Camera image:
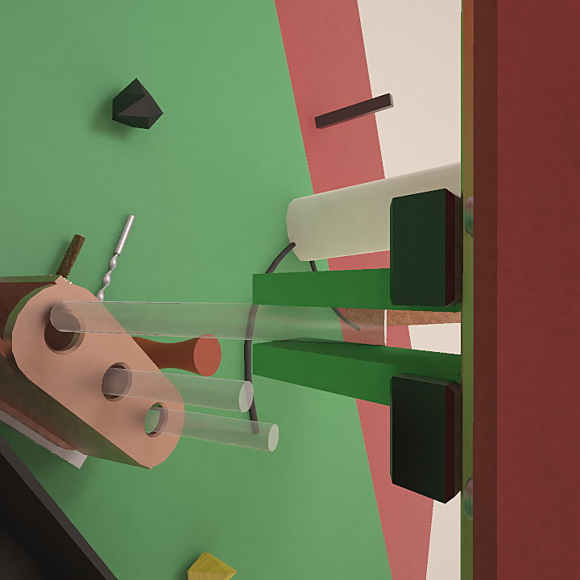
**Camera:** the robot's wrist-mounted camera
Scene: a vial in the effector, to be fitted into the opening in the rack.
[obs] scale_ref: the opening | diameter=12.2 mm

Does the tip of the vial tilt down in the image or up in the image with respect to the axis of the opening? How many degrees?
0 degrees
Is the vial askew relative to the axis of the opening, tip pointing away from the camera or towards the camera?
towards
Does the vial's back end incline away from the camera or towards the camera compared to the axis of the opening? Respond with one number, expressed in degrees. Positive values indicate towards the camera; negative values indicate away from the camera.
-4
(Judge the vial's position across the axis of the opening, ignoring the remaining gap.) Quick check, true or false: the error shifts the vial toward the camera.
True
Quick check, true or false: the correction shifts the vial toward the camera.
False
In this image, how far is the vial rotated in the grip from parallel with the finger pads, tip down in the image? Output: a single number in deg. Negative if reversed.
0
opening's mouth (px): [65, 331]
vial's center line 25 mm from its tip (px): [129, 318]
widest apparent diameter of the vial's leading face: 28 px
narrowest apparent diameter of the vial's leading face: 24 px
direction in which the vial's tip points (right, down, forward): [-0.95, 0.00, 0.30]
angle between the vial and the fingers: 26 degrees
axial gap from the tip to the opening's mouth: 1.5 mm
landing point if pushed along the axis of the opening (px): [59, 315]
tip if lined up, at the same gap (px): [69, 332]
